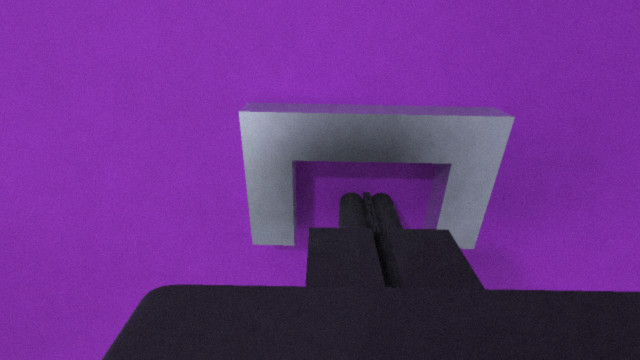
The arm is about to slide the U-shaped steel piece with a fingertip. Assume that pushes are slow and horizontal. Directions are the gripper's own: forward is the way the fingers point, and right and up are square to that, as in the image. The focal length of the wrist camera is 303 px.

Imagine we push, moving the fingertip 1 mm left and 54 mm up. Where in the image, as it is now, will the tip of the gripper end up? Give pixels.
(373, 75)

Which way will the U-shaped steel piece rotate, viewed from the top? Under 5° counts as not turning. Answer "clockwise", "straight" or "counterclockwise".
straight

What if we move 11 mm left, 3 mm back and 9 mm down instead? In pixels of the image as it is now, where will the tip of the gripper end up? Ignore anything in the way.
(336, 233)

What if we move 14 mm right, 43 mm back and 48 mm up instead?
(469, 132)

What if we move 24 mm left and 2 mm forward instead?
(307, 209)
